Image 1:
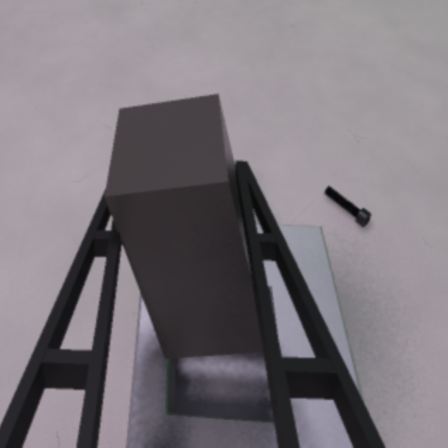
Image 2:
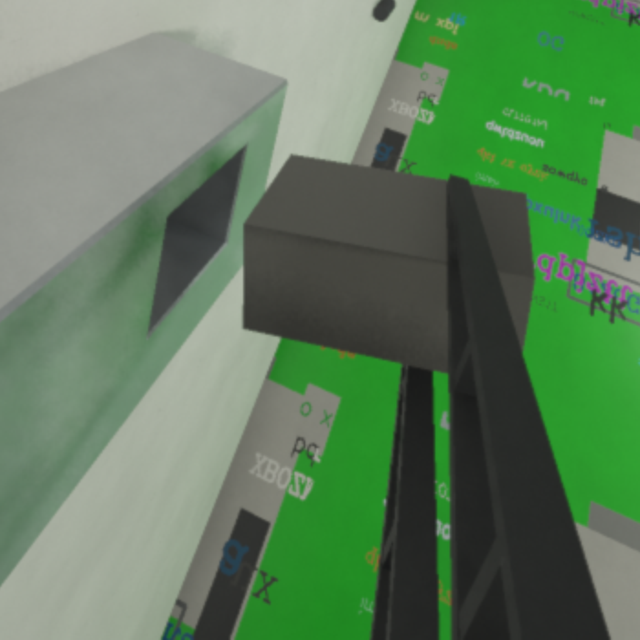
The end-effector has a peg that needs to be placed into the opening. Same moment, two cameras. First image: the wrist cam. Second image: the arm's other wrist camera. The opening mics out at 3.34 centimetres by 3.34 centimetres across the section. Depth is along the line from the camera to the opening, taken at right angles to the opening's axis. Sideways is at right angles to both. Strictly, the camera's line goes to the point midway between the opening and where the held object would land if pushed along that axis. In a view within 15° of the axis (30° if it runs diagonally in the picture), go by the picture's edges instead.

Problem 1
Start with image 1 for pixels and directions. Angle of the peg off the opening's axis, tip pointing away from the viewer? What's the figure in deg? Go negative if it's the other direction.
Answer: -4
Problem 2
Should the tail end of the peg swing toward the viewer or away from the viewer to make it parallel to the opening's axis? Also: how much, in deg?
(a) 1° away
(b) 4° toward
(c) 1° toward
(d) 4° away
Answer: b
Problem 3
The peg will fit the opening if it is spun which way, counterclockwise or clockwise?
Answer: clockwise
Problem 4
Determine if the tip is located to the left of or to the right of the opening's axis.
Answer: left
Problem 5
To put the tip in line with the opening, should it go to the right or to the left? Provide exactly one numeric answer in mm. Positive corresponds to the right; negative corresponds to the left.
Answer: +2.8
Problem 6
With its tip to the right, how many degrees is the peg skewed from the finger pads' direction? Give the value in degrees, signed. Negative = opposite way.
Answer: +11
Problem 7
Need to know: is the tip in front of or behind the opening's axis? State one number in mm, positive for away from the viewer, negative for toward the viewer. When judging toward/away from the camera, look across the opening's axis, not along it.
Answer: +4.7
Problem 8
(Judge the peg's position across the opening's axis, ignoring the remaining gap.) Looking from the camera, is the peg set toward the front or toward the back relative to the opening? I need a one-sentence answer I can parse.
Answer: It is set toward the back.
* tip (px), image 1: (213, 298)
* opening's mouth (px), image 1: (223, 344)
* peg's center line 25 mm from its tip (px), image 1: (197, 243)
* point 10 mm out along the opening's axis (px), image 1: (223, 327)
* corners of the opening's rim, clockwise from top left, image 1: (172, 283), (270, 288), (287, 421), (167, 412)
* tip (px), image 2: (268, 234)
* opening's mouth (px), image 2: (202, 232)
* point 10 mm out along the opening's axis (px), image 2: (236, 246)
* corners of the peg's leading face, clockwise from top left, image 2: (290, 153), (288, 243), (242, 329), (243, 223)
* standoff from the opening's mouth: 15.9 mm
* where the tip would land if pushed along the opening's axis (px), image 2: (214, 212)
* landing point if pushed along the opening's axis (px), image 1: (213, 326)
